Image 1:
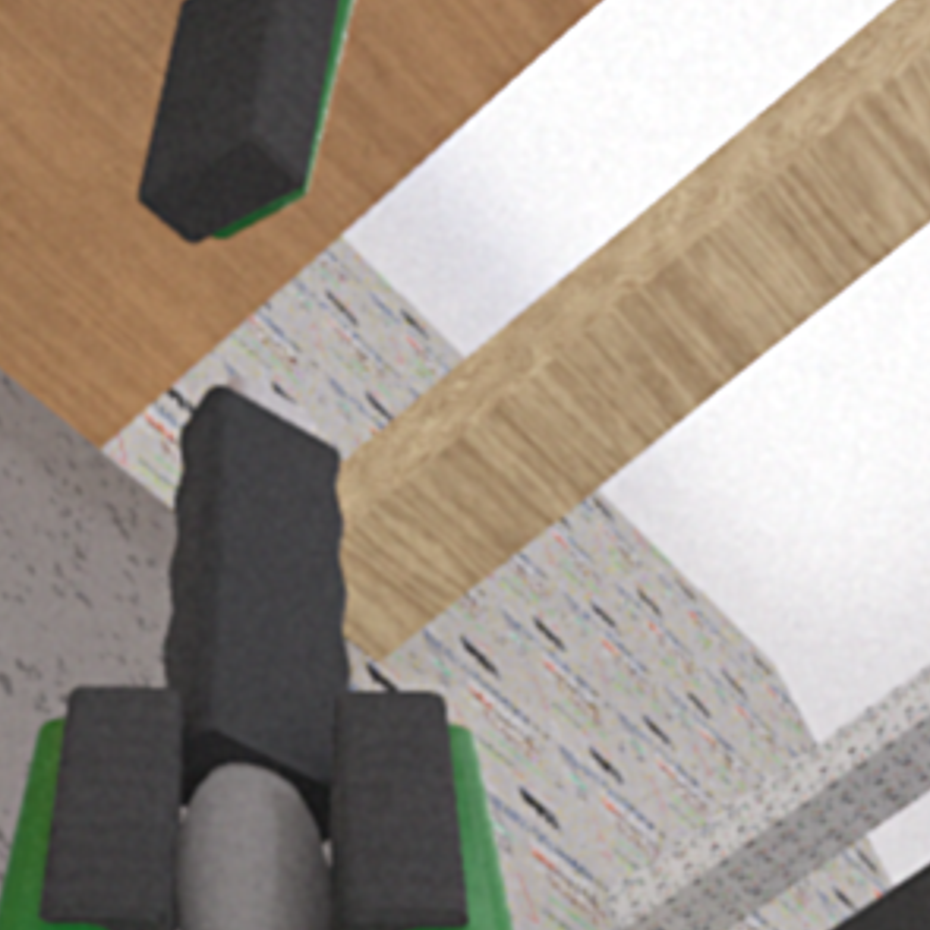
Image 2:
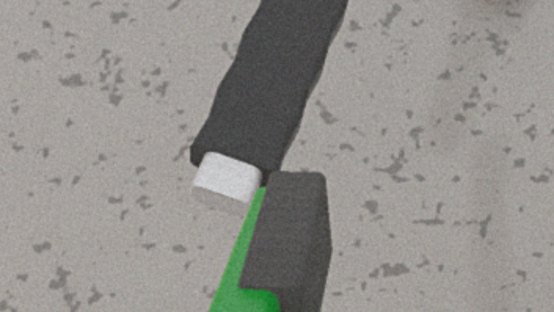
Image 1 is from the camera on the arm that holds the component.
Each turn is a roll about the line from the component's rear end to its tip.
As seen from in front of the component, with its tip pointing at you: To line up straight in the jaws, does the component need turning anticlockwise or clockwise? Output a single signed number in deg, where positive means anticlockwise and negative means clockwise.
-31
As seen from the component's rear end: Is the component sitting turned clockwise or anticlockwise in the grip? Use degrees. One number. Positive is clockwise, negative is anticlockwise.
31
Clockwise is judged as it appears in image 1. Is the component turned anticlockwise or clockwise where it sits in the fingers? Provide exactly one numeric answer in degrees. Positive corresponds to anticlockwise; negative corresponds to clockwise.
-31
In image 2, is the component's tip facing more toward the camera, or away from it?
toward
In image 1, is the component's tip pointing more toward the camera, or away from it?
away
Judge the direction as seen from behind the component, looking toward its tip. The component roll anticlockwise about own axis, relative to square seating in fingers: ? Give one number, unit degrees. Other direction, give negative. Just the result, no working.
-31
